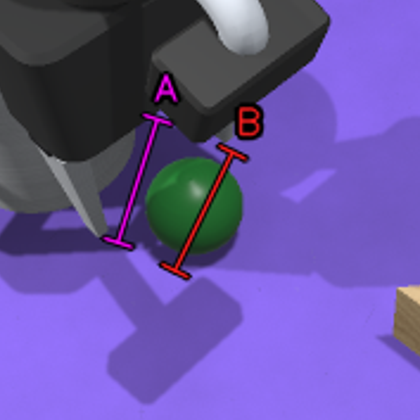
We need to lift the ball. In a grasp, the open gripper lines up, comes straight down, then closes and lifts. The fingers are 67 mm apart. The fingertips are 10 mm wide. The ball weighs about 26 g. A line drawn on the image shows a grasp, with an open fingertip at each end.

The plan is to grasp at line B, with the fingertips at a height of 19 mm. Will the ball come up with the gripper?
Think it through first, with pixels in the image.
Open fingertips: [174, 270] and [232, 152]
Way in: clear.
The fingers overlap it by 25 mm from their tips.
Width at the pads: 43 mm
Once gripped, the pads press on it head-on.
Weight: about 26 g
Center of mass: [195, 205], 4 mm horizontally from the middle of where it's gripped
The pads can hold that.
Answer: Yes
